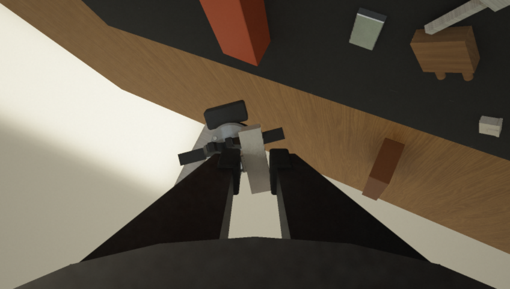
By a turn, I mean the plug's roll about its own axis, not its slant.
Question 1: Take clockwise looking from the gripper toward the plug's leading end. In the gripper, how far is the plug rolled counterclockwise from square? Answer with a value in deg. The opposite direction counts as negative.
+11.6
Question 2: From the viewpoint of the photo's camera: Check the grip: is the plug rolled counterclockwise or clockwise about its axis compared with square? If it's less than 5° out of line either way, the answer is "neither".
Counterclockwise
